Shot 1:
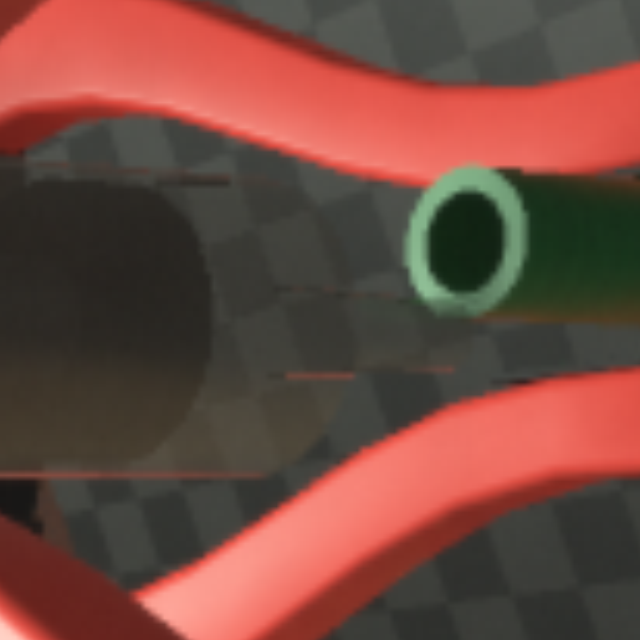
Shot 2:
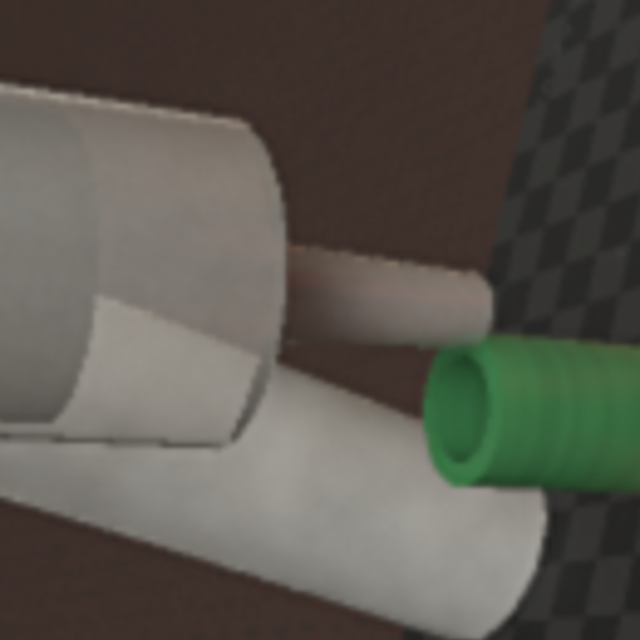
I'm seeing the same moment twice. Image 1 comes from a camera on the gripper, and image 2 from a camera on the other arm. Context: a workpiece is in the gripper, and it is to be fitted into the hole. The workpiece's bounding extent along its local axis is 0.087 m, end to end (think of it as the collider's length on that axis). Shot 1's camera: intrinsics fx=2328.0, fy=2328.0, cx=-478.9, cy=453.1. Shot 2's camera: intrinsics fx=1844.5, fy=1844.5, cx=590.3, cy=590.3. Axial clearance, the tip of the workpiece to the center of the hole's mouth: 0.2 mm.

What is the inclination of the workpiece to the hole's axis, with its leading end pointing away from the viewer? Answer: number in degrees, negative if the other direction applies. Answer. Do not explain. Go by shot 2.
-0.4
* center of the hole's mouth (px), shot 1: x=464, y=242
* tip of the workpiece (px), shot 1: x=447, y=337
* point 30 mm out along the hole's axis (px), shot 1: x=107, y=219
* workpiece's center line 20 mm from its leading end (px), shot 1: x=218, y=327
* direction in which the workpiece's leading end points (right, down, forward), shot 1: [0.91, 0.01, 0.42]
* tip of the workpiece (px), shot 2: x=473, y=311
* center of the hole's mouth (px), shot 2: x=461, y=409
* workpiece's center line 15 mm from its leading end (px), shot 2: x=260, y=290
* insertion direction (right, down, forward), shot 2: [0.83, 0.00, 0.56]
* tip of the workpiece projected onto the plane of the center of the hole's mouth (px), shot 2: x=475, y=311
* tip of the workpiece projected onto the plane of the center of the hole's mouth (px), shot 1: x=449, y=337
